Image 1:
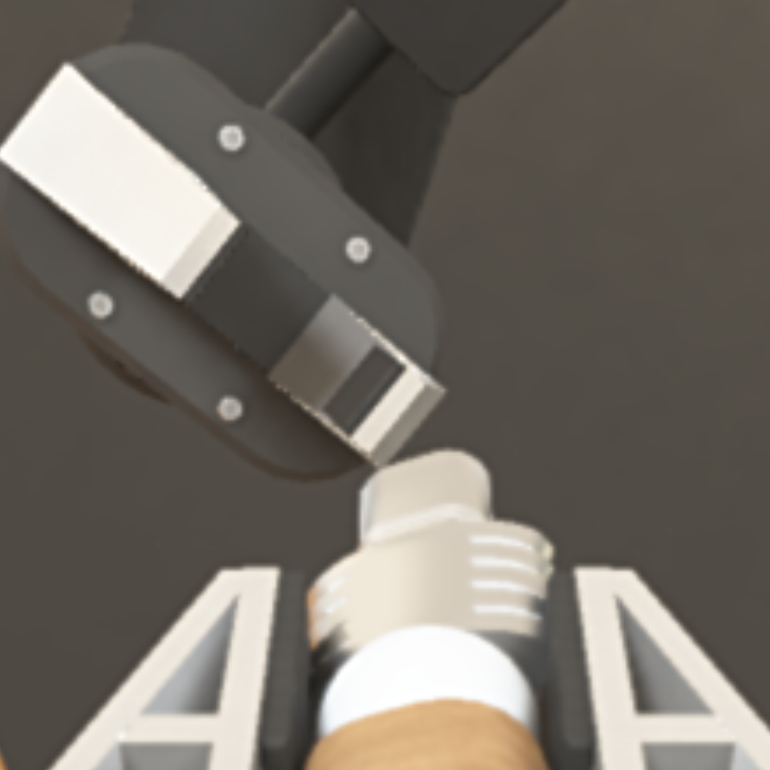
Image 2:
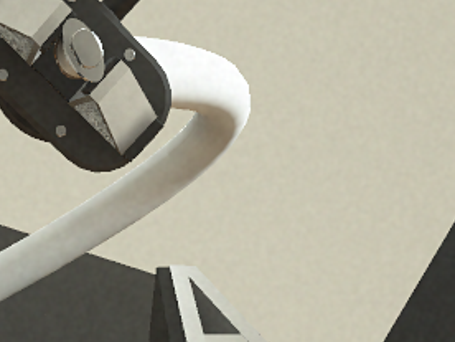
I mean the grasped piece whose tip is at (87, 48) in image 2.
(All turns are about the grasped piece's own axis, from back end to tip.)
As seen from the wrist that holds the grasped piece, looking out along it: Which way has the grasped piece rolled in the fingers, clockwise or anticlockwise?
anticlockwise
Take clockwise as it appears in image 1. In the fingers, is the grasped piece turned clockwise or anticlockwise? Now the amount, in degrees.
anticlockwise, 19 deg
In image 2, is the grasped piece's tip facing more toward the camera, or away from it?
toward
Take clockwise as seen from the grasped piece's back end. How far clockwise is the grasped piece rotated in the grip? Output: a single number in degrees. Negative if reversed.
-19
